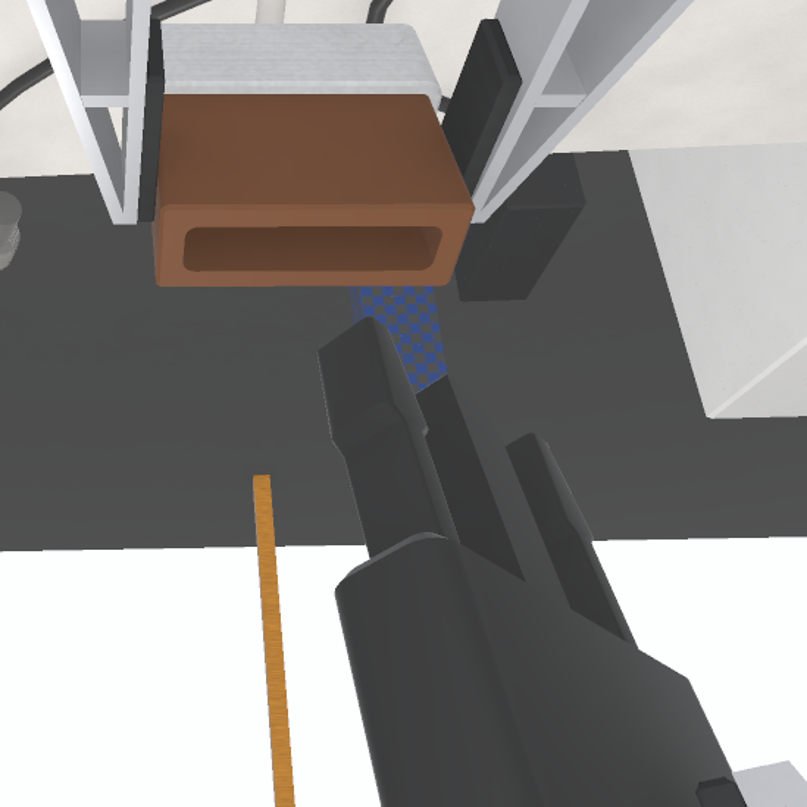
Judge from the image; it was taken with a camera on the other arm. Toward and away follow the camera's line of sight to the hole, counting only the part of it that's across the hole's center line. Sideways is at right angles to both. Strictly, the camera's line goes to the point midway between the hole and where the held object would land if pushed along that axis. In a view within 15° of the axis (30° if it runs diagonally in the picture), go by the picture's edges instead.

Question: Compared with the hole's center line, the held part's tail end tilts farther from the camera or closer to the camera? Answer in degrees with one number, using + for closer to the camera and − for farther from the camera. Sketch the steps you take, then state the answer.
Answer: If it were straight, the held part would be seen about 54° from end-on
It's seen about 52° from end-on
Its tail end leans 54 - 52 = 2° closer to the camera, so its leading end points farther from the camera
Final answer: 2
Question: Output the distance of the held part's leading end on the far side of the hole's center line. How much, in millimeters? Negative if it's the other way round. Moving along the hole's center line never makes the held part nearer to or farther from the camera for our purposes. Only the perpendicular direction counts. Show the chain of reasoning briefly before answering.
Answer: Leading end at (437, 400), hole at (311, 249)
Gap along the axis ≈ 29.1 mm
Pushed straight in, it lands at (362, 161)
Its miss has a component of 71.0 px closer to the camera
Scale that way ≈ 7.34 px/mm
Offset = 71.0 / 7.34 = 9.7 mm
Final answer: -9.7
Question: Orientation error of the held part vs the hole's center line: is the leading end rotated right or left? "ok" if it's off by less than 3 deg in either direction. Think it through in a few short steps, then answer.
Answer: Leading end at (437, 400)
20 mm back along its center line: (527, 649)
If it were straight, that would be at (518, 656)
The difference has a component of 10.3 px right
At about 17.04 px/mm, that's 10.3 / 17.04 = 0.6 mm
Its tail end leans asin(0.6 / 20) = 2° that way, so its leading end points left
Final answer: ok
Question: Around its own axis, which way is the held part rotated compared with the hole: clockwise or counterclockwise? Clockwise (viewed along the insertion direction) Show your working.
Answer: Across its leading end, its midline runs from (411, 417) to (465, 383)
Matched to the hole, that would run from (430, 422) to (445, 378)
So it's rolled about 41° clockwise
Final answer: clockwise
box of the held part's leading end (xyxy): [314, 314, 549, 473]
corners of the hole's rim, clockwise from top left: (185, 227), (445, 226), (430, 270), (181, 271)
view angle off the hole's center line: 45 deg
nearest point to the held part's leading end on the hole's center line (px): (366, 487)
